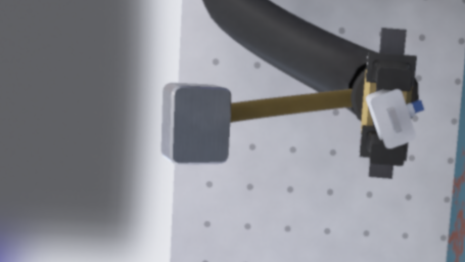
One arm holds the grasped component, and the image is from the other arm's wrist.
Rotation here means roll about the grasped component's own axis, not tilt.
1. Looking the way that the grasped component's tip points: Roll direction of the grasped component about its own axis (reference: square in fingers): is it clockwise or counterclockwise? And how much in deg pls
24.3° clockwise
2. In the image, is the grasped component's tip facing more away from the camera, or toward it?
Toward
